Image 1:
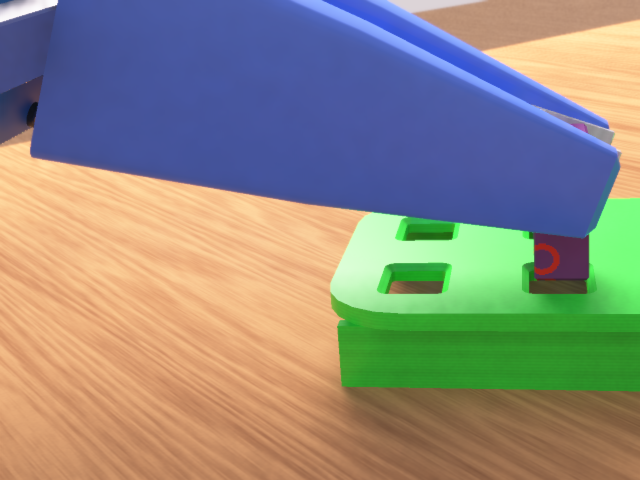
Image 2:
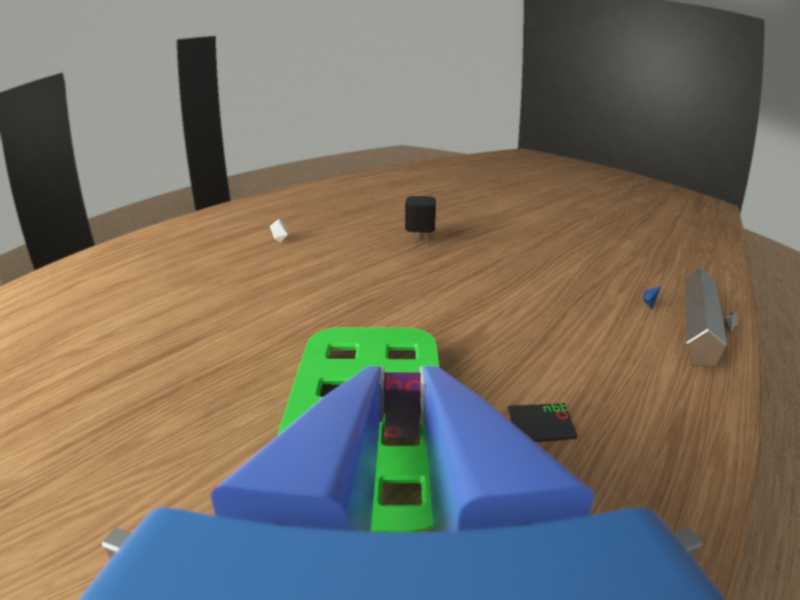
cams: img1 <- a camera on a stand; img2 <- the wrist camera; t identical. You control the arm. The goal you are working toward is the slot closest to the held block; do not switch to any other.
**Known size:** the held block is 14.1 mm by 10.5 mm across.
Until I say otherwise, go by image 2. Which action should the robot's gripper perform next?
It's lined up and straight, so guide it straight in.
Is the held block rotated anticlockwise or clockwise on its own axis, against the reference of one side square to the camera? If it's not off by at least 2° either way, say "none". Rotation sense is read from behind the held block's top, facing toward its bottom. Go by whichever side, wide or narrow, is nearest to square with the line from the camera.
none
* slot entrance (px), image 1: (558, 277)
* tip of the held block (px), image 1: (560, 268)
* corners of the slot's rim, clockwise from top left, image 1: (528, 264), (585, 264), (589, 291), (529, 291)
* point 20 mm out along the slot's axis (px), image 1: (558, 182)
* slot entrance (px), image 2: (402, 433)
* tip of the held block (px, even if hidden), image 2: (402, 429)
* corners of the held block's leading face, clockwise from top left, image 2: (387, 421), (417, 421), (417, 437), (386, 437)
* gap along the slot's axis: 1.9 mm
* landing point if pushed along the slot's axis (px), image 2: (402, 432)
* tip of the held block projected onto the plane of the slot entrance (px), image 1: (560, 277)
